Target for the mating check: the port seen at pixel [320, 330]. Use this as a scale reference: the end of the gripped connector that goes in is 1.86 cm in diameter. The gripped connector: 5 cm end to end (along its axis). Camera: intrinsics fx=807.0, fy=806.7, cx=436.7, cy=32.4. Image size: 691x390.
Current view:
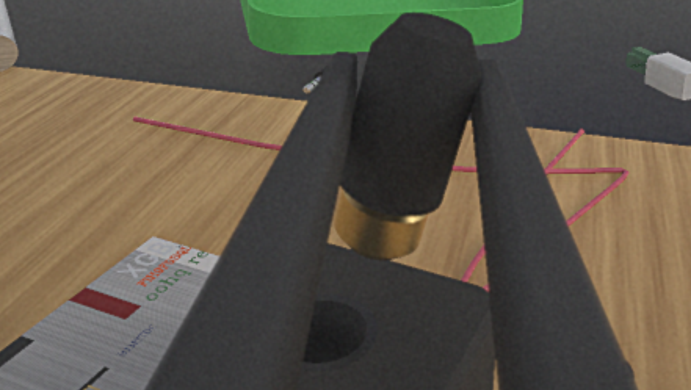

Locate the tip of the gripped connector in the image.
(374, 240)

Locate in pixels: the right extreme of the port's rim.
(367, 328)

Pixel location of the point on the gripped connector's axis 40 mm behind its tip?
(422, 71)

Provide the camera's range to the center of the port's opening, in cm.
18.0 cm

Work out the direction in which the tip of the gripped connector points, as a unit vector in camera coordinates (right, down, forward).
[-0.26, 0.91, 0.32]

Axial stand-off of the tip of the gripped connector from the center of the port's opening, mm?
16 mm

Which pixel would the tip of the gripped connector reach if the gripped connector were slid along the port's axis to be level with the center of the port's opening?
(373, 304)

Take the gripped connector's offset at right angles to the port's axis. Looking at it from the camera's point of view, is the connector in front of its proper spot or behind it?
behind

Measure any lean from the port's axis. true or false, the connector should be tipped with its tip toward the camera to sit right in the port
true

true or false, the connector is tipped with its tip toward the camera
false

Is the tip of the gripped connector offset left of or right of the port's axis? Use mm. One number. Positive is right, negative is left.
+11

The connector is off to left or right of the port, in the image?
Right

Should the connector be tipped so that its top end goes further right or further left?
left
